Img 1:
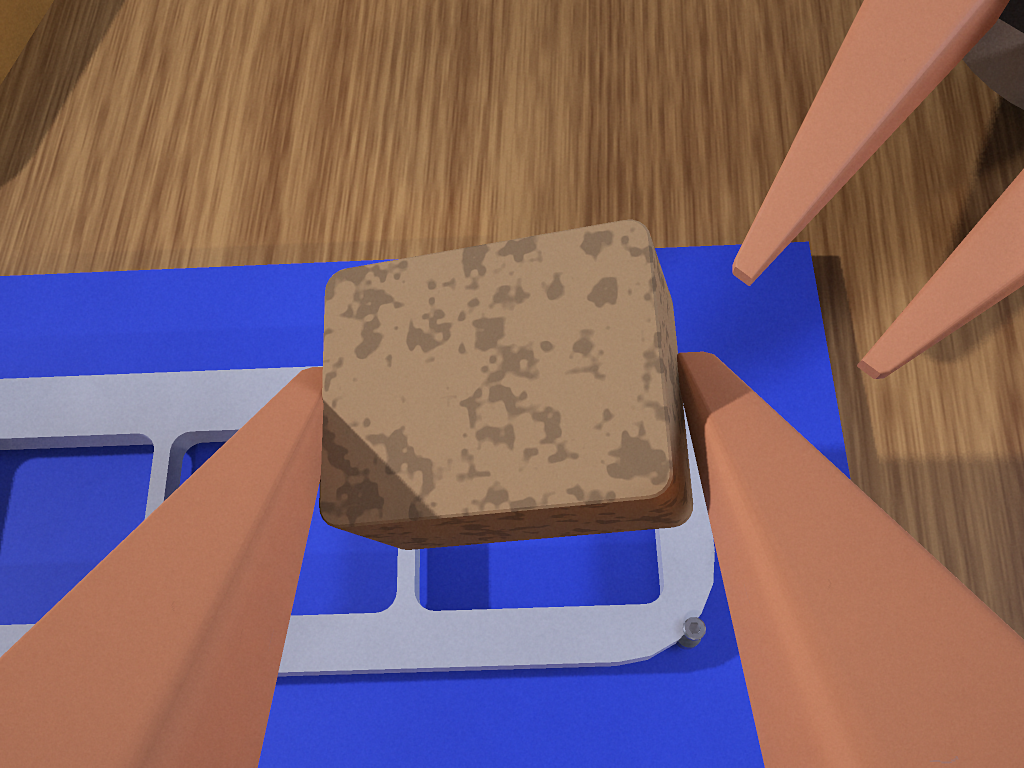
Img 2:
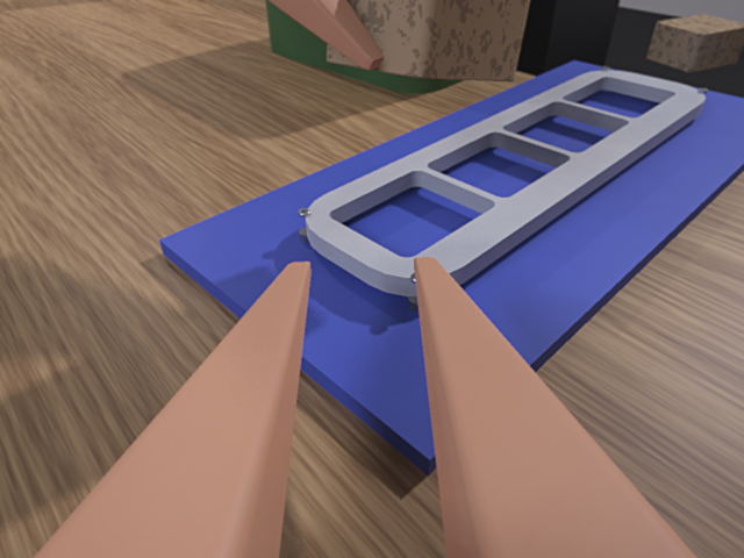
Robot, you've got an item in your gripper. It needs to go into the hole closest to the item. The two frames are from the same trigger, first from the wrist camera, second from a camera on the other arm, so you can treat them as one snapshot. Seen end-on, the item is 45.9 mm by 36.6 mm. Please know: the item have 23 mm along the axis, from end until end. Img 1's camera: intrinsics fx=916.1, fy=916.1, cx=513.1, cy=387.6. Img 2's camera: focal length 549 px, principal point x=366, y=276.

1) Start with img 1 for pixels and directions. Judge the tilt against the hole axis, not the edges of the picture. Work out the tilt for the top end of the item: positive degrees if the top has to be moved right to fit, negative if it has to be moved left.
+15°
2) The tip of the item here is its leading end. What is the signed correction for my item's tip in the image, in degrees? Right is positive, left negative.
-15°
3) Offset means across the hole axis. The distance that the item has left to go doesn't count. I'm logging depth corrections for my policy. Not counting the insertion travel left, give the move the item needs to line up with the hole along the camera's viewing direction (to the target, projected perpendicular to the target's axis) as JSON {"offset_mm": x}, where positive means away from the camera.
{"offset_mm": -1.2}
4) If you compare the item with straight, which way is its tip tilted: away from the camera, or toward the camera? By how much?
Away from the camera, 5 degrees
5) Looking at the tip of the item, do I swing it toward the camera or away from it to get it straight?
Toward
